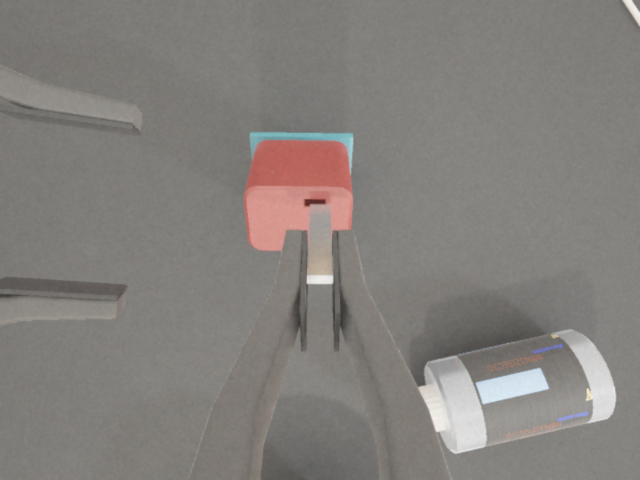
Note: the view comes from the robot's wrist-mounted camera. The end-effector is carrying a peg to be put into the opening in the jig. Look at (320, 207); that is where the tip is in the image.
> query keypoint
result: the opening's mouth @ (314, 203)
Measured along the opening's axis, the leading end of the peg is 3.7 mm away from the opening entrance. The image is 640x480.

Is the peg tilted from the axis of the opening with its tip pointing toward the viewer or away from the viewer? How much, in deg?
6° away

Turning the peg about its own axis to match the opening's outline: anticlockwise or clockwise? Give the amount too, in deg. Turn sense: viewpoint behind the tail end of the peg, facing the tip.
1° clockwise

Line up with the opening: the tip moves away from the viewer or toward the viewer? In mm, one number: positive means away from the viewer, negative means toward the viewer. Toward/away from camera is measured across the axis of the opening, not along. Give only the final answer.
0.3

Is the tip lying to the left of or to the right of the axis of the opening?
right

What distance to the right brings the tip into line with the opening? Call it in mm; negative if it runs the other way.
-2.3
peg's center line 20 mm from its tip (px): (320, 233)
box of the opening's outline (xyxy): [304, 199, 325, 207]
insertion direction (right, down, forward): [0.00, -0.63, 0.77]
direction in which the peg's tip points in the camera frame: [0.00, -0.55, 0.83]
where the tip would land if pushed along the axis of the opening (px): (320, 202)
